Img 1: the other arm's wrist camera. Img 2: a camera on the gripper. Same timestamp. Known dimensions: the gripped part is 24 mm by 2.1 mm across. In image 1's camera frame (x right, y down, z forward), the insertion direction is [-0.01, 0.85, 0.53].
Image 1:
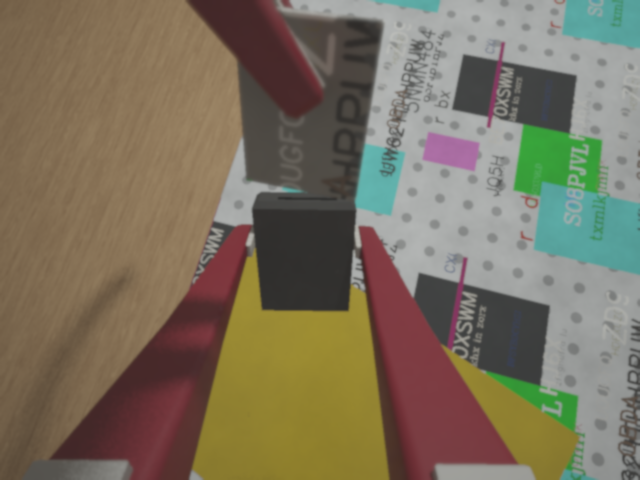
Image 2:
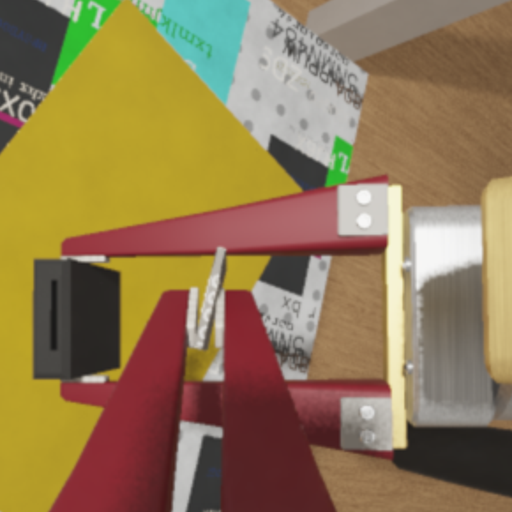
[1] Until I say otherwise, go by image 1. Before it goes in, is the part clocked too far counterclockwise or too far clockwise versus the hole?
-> clockwise

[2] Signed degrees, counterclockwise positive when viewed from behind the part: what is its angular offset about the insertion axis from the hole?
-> -13

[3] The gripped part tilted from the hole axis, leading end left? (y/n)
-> yes

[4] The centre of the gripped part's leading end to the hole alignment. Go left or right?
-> right

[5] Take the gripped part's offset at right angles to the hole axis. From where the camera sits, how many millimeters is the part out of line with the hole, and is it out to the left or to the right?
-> 1.9 mm, to the left

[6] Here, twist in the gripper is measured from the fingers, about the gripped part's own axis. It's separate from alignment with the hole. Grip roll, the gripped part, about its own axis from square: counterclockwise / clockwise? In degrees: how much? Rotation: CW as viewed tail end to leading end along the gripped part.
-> clockwise, 13 degrees

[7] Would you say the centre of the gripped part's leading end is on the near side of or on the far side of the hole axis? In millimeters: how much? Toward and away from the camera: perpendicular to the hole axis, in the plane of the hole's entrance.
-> near side, 61.2 mm

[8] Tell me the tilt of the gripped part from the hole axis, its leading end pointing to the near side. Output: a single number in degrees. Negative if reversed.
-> -8

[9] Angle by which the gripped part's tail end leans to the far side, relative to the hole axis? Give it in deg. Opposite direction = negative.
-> -8
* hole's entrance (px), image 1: (307, 198)
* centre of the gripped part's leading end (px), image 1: (300, 188)
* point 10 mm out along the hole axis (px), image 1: (307, 175)
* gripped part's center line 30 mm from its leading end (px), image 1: (307, 26)
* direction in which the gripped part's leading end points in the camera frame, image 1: [-0.07, 0.76, 0.64]
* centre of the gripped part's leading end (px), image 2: (213, 308)
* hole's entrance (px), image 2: (54, 315)
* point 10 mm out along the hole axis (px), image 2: (41, 314)
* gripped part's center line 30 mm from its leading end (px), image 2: (210, 298)
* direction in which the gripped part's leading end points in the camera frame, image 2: [-0.02, 0.10, 1.00]
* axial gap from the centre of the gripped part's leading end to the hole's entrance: 31.1 mm
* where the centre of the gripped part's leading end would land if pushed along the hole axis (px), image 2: (229, 311)
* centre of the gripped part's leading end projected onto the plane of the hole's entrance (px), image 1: (302, 299)
